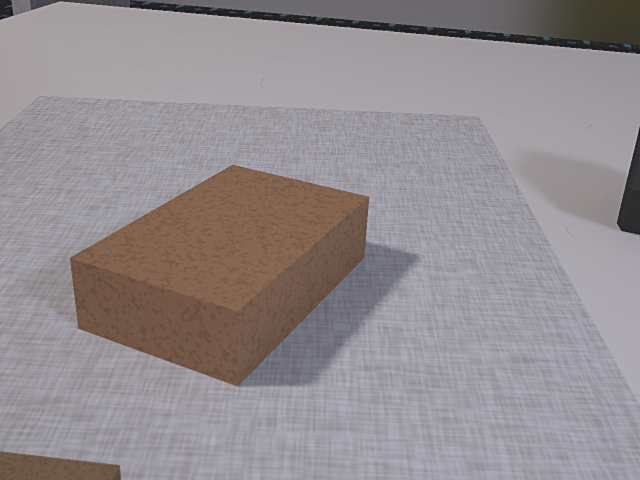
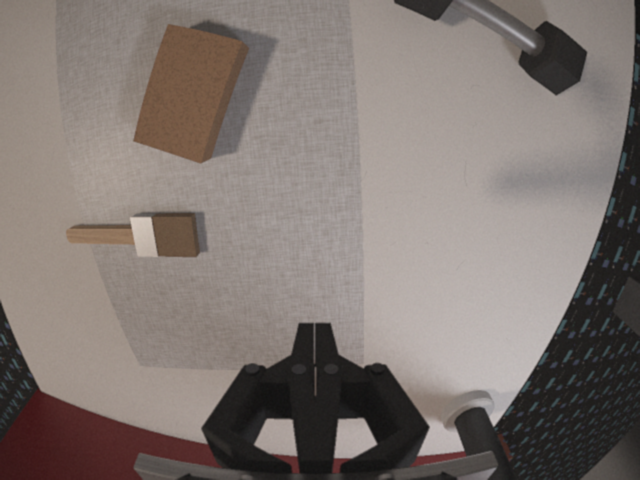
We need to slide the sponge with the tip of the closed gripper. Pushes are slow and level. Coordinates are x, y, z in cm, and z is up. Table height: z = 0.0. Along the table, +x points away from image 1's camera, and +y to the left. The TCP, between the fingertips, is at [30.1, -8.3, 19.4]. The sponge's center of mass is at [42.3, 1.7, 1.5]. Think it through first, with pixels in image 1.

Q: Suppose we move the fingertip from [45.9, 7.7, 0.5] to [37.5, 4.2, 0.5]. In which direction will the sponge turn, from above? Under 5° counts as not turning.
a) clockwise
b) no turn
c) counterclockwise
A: Center of mass: [234, 257]
Path: [112, 235] to [151, 342]
Looking along the push, its line passes 4.2 cm right of the center of mass.
Pushing on the right turns it counterclockwise.
Answer: c
